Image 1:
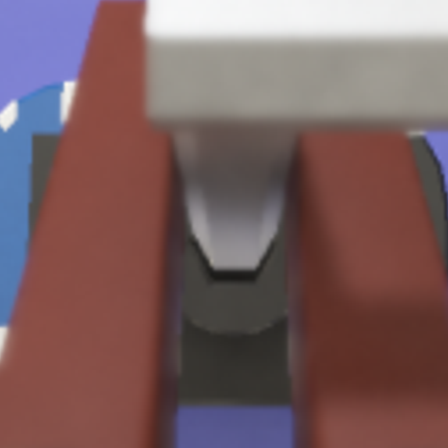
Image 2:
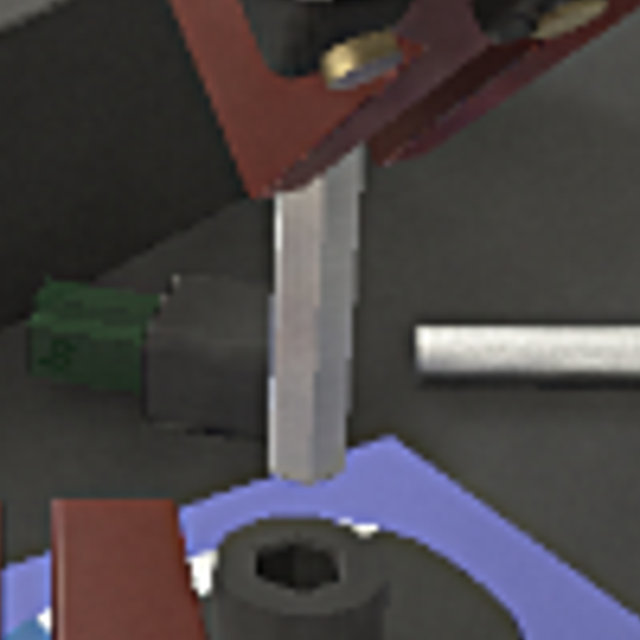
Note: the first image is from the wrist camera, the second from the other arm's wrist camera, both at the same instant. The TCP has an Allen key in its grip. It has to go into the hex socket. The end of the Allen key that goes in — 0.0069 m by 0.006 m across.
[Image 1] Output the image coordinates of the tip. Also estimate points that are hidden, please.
[234, 232]

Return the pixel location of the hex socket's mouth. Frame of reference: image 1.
[234, 243]

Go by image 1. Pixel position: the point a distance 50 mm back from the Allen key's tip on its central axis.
[234, 127]

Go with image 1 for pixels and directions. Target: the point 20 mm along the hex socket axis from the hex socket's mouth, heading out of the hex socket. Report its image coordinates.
[234, 216]

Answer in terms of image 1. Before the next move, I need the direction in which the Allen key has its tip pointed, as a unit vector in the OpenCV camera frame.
[0.00, 0.34, 0.94]

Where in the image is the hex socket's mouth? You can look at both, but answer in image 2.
[300, 563]

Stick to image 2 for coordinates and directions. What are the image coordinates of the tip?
[305, 466]

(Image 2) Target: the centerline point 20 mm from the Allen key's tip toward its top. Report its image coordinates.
[315, 252]

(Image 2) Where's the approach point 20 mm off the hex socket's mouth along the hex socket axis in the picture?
[309, 358]

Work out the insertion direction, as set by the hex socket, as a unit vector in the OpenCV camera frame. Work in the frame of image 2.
[0.02, 0.88, 0.47]

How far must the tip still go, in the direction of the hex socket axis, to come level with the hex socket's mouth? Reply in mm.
9.7 mm

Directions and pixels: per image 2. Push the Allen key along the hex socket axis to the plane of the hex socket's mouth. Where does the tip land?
[300, 563]

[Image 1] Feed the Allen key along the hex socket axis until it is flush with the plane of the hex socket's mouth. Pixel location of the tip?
[234, 244]

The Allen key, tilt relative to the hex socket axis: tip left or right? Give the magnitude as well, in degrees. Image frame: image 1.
0°

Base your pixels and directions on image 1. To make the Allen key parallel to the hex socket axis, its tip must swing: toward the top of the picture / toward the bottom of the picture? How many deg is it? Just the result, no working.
0°

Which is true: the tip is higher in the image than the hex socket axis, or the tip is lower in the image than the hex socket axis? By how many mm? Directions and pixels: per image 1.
lower, 0.1 mm

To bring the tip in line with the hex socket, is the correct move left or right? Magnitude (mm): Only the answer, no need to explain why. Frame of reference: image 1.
0.0 mm
